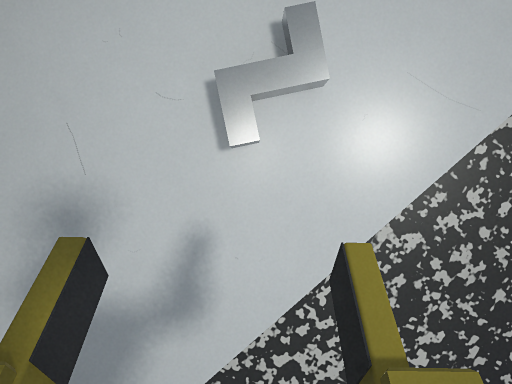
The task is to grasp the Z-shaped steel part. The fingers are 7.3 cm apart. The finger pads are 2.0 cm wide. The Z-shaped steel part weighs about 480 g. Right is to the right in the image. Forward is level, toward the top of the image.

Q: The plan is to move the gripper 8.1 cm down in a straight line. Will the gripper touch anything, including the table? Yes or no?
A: No
